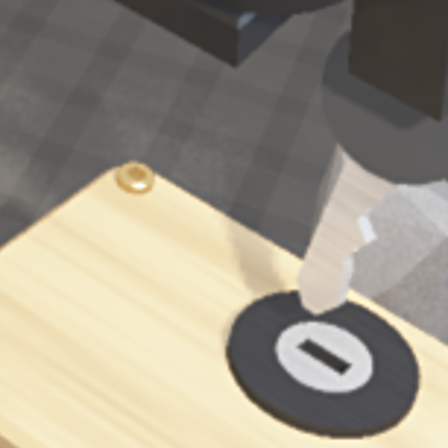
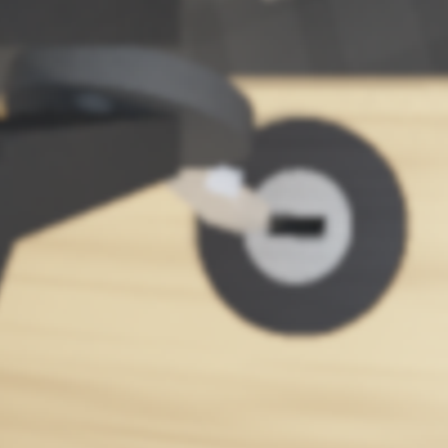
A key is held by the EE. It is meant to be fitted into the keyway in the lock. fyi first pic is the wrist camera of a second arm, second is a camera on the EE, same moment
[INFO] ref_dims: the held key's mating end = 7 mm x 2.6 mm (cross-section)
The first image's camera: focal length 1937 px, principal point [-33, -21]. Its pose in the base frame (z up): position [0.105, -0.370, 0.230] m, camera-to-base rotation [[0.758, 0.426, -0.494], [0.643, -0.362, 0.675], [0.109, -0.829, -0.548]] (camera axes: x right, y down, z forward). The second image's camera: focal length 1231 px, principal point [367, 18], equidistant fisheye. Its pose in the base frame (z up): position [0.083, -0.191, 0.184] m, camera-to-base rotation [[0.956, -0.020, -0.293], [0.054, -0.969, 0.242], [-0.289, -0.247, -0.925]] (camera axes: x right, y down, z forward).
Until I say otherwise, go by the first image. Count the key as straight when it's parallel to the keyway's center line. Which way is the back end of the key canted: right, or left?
It's canted right.
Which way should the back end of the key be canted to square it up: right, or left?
It should be canted left.
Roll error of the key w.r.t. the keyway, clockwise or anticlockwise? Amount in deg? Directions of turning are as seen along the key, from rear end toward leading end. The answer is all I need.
clockwise, 0.9 deg
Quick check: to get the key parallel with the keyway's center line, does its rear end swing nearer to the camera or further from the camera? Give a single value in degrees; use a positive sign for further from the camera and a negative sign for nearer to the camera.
-9.2
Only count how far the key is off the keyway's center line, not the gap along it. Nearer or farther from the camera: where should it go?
nearer
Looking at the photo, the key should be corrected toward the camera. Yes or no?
Yes
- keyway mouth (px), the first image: [324, 356]
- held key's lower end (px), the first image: [314, 307]
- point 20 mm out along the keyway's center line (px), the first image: [356, 244]
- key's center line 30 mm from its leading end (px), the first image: [395, 121]
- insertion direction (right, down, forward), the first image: [-0.11, 0.83, 0.55]
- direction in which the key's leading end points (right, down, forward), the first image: [-0.27, 0.86, 0.43]
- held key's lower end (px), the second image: [248, 220]
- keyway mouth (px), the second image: [296, 226]
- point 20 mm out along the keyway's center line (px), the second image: [228, 208]
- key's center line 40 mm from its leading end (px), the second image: [99, 84]
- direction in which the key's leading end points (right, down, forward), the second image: [0.23, 0.43, 0.88]
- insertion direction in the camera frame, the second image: [0.29, 0.25, 0.92]
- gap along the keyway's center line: 6.8 mm
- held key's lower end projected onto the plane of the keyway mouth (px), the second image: [270, 226]
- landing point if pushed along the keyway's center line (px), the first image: [303, 344]
